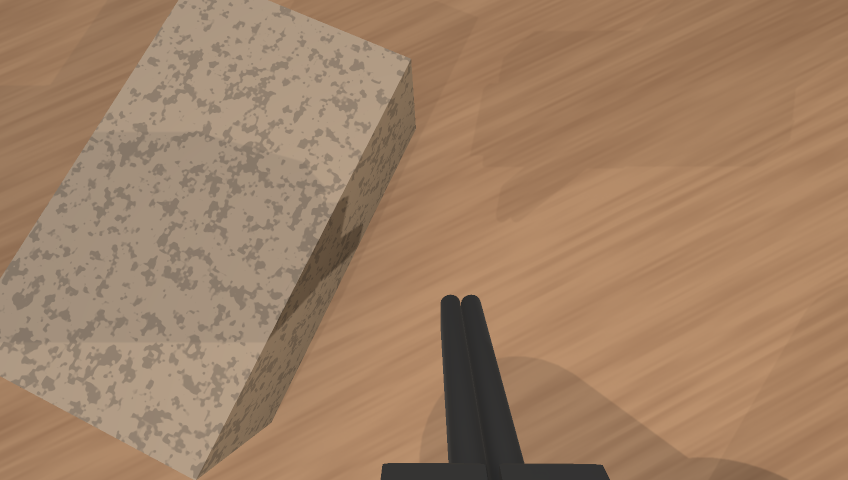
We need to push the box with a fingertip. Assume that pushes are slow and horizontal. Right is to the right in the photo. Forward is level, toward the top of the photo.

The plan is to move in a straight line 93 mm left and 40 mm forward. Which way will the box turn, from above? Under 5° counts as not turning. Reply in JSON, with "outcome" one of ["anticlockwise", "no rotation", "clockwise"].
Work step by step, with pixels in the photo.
The push goes from (460, 312) to (175, 189).
In the photo, it goes mostly left.
The center of mass is at (237, 214). Projected to the push's height, it's at (206, 200).
The push's line passes through the center of mass.
Pushing left, through the center of mass, slides it with almost no turn.
Answer: {"outcome": "no rotation"}

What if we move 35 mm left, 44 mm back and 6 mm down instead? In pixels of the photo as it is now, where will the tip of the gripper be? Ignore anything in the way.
(345, 459)

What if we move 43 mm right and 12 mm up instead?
(618, 313)
